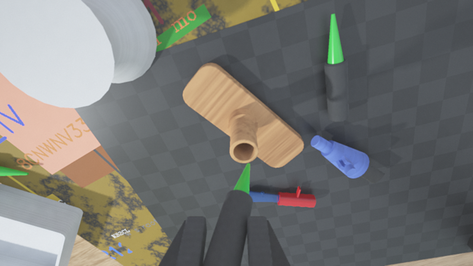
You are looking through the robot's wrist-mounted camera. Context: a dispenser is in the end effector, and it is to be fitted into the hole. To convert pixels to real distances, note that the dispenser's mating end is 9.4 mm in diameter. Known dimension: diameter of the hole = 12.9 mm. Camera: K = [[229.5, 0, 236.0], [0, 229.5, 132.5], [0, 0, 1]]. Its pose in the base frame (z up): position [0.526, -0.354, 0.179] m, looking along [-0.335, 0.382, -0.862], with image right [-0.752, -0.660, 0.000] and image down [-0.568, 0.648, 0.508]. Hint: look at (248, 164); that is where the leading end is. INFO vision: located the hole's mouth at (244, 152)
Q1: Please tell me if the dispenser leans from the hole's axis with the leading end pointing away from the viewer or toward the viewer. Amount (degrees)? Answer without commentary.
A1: 1 degree away

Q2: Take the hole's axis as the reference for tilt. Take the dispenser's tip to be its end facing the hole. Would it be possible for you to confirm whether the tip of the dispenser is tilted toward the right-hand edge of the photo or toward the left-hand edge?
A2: It is tilted toward the right-hand edge.

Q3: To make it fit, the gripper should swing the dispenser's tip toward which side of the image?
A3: Left

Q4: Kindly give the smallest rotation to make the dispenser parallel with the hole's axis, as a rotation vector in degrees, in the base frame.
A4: [8, -9, 0]

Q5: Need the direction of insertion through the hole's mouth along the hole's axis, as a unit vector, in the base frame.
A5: [0.00, 0.00, -1.00]

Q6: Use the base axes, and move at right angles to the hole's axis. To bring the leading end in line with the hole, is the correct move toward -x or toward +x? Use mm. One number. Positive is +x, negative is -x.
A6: +7.7

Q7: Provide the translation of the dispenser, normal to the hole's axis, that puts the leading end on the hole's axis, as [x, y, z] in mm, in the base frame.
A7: [7.7, -4.6, 0.0]

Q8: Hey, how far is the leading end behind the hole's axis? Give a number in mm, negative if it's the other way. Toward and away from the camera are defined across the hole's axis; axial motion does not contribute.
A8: +8.7

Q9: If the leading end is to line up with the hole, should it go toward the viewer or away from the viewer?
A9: toward
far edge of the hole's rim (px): (244, 160)
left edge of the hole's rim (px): (233, 152)
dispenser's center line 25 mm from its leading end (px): (240, 194)
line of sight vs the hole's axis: 35 degrees
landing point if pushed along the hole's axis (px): (248, 163)
